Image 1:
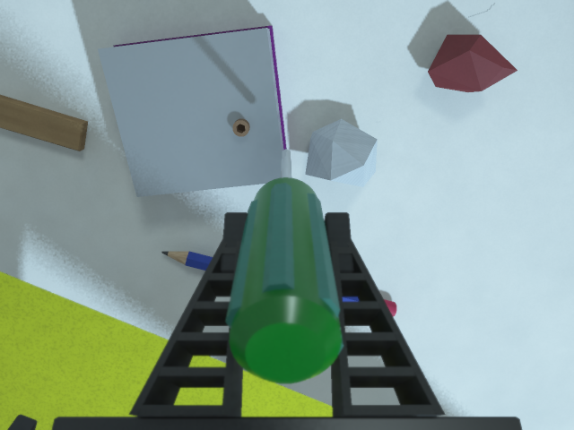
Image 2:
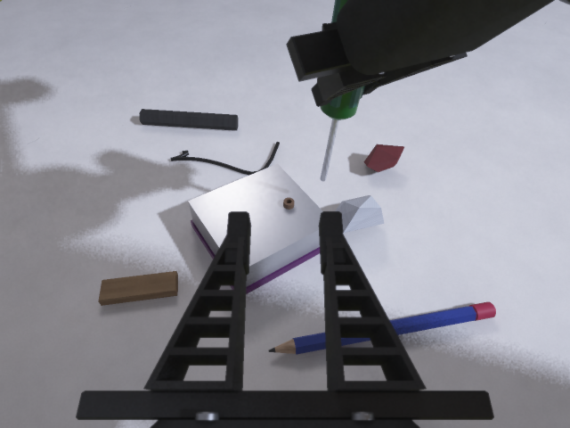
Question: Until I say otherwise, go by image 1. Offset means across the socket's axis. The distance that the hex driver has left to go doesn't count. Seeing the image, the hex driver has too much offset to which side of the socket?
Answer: The right
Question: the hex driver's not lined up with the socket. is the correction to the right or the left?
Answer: to the left
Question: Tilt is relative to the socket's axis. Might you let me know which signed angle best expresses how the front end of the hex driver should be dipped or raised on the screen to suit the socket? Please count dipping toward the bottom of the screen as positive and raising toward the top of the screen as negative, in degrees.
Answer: +3°
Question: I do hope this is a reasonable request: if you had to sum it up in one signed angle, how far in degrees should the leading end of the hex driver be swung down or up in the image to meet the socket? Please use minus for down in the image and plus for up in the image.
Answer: -3°
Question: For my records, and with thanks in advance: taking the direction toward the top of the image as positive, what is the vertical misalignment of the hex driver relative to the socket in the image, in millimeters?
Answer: -6.5 mm
